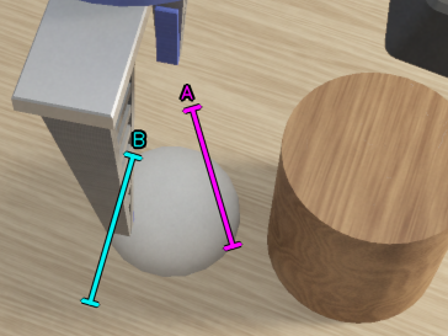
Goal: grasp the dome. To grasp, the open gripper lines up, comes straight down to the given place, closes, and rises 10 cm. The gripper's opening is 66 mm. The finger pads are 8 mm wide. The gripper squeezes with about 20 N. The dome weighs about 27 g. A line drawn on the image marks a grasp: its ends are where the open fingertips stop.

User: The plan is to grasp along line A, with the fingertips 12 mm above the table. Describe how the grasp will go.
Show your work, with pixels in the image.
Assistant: Open fingertips: (192, 108) and (232, 246)
Way in: clear.
The fingers overlap it by 12 mm from their tips.
They meet a corner or a slope.
That's too steep for friction to hold.
Answer: It slips out as the fingers close.
